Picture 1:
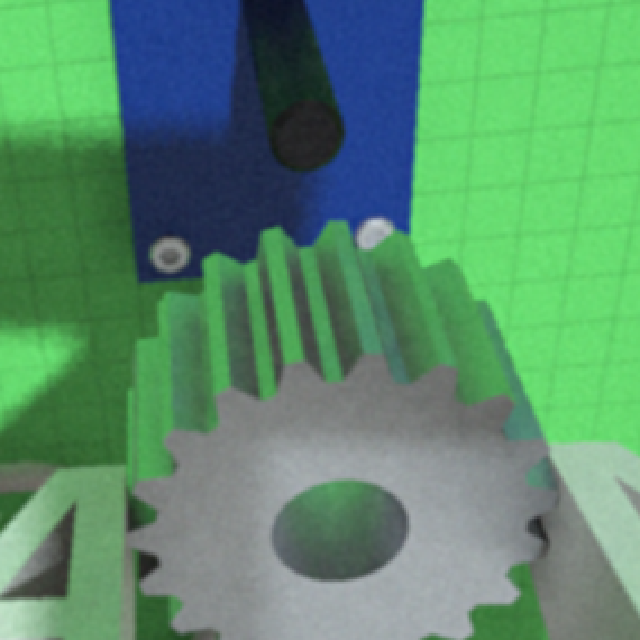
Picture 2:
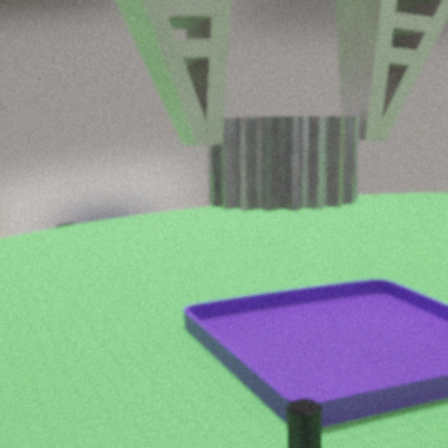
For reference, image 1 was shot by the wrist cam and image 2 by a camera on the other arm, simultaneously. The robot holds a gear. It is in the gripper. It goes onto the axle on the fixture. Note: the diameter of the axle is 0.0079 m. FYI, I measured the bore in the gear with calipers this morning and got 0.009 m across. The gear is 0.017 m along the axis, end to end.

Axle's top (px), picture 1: (307, 140)
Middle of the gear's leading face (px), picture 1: (312, 388)
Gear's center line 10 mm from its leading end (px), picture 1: (327, 470)
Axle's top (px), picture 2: (303, 404)
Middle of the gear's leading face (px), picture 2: (283, 201)
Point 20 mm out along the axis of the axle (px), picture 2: (303, 315)
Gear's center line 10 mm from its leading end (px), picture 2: (283, 150)
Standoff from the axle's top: 44.0 mm
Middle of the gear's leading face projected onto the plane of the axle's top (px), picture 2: (286, 408)
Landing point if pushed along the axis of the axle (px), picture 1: (265, 146)
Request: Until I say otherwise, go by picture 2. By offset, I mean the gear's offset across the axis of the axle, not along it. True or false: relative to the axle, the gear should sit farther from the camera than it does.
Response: True
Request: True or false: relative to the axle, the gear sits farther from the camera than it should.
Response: False
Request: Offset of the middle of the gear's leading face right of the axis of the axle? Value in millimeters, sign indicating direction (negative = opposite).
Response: -3.8
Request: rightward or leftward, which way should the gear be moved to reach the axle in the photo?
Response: rightward
